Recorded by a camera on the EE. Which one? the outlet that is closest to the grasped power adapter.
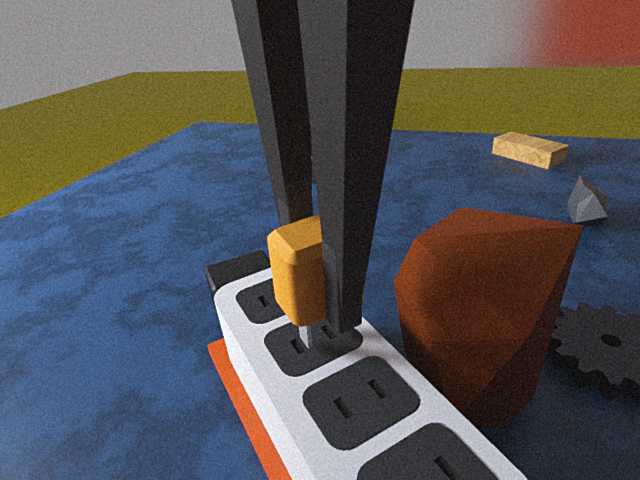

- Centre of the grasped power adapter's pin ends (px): (321, 335)
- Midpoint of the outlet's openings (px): (313, 338)
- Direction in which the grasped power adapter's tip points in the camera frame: [0.04, 0.82, 0.57]
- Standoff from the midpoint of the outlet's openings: 2 mm
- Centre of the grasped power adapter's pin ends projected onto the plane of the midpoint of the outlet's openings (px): (322, 339)
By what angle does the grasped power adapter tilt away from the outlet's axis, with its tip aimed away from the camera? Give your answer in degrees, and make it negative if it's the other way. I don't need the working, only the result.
+4
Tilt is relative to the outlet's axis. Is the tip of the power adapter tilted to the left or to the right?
The tip is tilted to the left.
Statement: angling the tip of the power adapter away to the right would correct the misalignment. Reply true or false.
true
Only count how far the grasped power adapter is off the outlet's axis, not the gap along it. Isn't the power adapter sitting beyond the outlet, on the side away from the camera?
No
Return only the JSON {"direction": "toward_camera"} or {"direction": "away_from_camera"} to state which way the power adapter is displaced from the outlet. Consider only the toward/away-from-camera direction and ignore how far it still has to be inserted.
{"direction": "toward_camera"}
